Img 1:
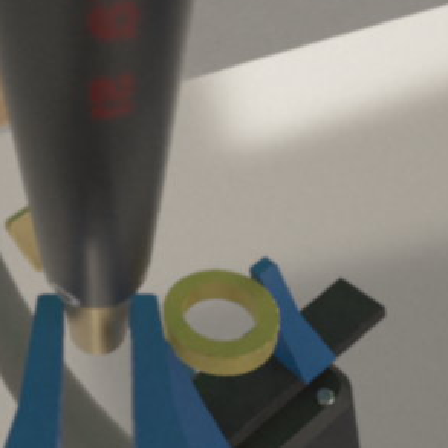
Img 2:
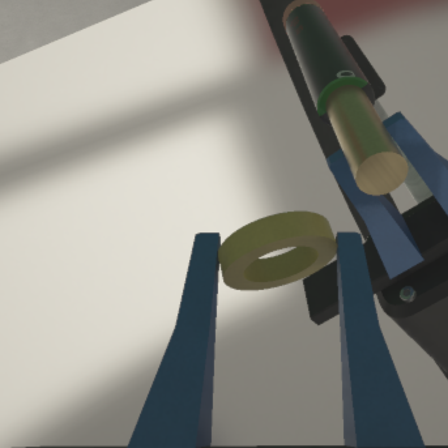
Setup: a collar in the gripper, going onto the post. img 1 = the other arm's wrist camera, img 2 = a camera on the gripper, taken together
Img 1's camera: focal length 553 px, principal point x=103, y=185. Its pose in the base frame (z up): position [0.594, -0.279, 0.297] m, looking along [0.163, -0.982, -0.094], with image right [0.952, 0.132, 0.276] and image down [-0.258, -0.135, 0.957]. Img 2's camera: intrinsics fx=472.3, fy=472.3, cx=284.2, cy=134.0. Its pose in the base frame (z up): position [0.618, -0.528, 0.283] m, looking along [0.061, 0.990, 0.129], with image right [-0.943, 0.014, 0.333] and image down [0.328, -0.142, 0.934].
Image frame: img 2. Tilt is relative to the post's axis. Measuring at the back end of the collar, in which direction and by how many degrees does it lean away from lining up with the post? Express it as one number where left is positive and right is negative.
-2.8°

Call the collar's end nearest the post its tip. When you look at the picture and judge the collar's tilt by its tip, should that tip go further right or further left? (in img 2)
The tip should go further right.

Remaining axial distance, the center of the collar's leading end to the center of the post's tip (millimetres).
7.2 mm

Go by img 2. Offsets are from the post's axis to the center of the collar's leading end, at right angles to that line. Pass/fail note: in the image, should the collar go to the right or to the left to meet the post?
To the right

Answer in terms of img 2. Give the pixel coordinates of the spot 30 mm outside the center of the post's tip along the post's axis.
x=427, y=263

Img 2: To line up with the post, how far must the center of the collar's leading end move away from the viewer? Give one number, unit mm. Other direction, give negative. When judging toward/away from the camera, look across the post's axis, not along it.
-4.2

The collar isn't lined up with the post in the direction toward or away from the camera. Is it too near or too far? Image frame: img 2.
Too far

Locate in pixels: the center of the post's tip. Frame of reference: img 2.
x=381, y=174

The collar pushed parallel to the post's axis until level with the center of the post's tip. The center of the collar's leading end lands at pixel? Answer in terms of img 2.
x=271, y=221

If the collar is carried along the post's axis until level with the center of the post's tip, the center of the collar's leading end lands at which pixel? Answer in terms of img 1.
x=225, y=299

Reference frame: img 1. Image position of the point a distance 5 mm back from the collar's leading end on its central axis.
x=219, y=322

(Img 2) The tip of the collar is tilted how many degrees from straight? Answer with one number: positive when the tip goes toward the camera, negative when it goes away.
+21.4°

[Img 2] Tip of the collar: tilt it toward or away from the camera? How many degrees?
Away, 21.4°

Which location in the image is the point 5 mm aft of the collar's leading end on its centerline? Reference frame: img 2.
x=279, y=259

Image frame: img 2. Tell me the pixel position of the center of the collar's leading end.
x=274, y=240

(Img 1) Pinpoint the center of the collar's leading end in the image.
x=220, y=309

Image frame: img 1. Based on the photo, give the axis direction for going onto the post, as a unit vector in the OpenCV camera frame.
[0.00, -0.53, -0.85]

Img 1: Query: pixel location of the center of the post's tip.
x=98, y=325
